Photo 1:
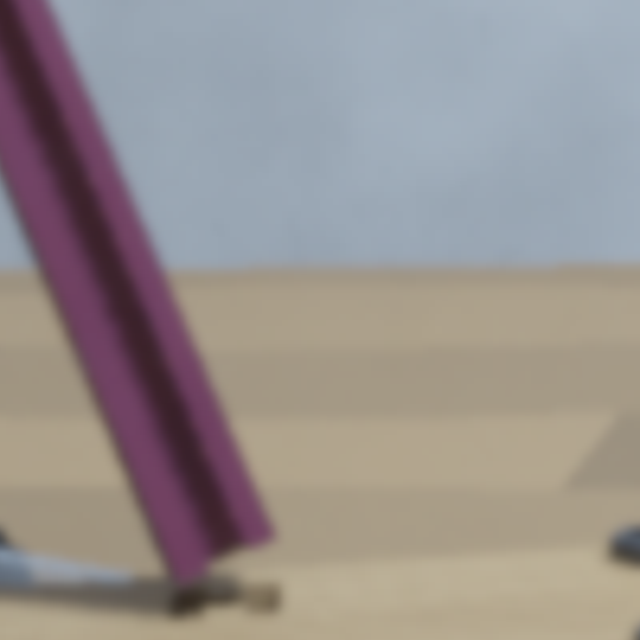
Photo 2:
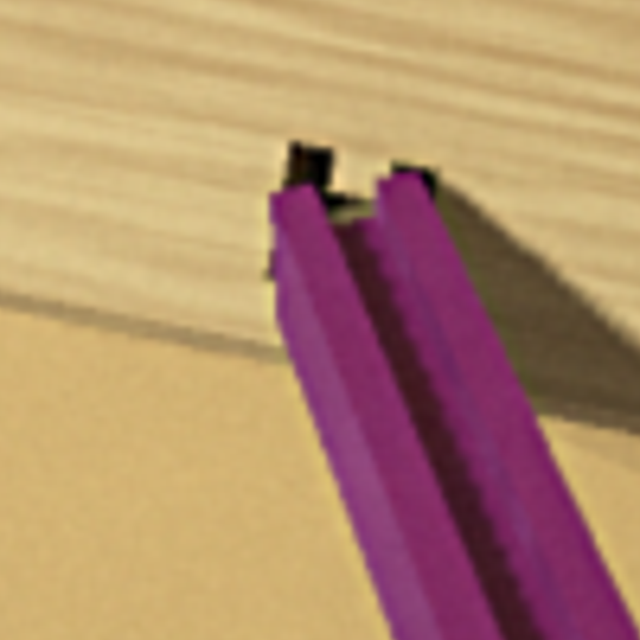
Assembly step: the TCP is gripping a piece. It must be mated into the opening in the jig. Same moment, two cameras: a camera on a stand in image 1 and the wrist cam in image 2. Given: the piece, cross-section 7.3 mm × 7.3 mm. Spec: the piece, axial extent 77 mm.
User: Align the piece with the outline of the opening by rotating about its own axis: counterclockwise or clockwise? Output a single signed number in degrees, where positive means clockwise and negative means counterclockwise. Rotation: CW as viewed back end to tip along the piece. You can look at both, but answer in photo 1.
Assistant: 13
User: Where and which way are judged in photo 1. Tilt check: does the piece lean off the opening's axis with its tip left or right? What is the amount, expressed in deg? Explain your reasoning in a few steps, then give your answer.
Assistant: Tip at [221, 556]
30 mm back along its center line: [48, 148]
If it were straight, that would be at [191, 118]
The difference has a component of 145.3 px left
At about 14.79 px/mm, that's 145.3 / 14.79 = 9.8 mm
Its back end leans asin(9.8 / 30) = 19° that way, so its tip points right
=> 19° right
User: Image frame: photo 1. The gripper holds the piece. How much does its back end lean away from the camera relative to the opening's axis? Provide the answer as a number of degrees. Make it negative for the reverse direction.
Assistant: 7
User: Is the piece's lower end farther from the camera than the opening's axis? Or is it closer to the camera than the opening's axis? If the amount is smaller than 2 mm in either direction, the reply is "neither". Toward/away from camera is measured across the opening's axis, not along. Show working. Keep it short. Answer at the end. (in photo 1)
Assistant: Photo 1: tip at [221, 556], opening at [225, 600]
Photo 2: tip at [346, 246], opening at [352, 225]
Let g be the gap along the axis, d the offset away from photo 1's camera, and s the offset to the right in photo 1
s ≈ -0.1 mm
In photo 1 it looks 2.9 mm out along the axis: 0.96 g + 0.28 d = 2.9
In photo 2 it looks 1.1 mm out along the axis: 0.37 g + 0.92 d + 0.15 s = 1.1
Solving: g = 3.0 mm, d = 0.0 mm
=> neither
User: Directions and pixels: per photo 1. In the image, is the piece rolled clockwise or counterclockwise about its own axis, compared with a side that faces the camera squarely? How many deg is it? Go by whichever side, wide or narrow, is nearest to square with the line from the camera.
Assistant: Unclear from this view: somewhere between 6° clockwise and 23° counterclockwise. A closer look or another angle would help.
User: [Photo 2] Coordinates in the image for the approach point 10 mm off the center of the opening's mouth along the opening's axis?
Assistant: [328, 301]
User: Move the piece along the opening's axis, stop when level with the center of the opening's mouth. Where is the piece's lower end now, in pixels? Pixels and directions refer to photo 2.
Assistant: [353, 224]
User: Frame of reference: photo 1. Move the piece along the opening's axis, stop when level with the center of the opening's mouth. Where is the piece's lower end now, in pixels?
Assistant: [224, 600]
